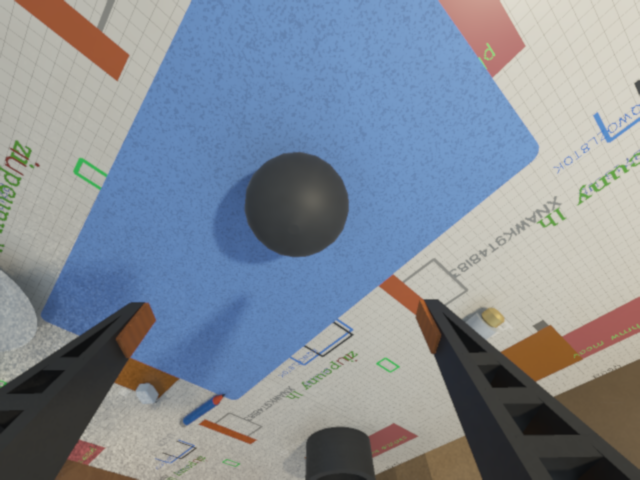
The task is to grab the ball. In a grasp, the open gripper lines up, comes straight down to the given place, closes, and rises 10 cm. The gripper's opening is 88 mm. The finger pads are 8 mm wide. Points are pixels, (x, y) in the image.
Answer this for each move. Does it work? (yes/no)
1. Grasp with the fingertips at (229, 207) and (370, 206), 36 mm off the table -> yes
